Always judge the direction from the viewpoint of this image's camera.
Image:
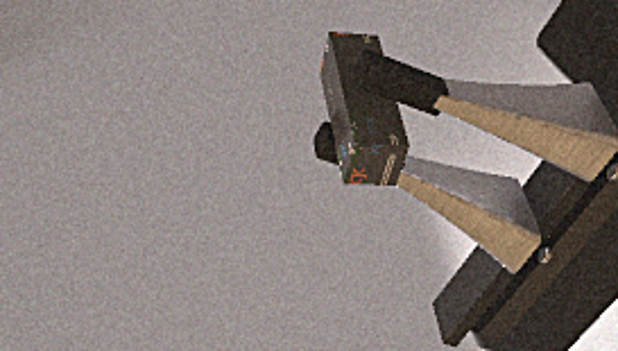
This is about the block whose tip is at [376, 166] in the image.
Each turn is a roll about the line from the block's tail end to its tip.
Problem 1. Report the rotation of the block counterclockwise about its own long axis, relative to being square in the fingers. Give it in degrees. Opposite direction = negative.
17
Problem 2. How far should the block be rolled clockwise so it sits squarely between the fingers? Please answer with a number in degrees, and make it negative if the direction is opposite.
17
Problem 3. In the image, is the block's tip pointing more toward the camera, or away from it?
Toward
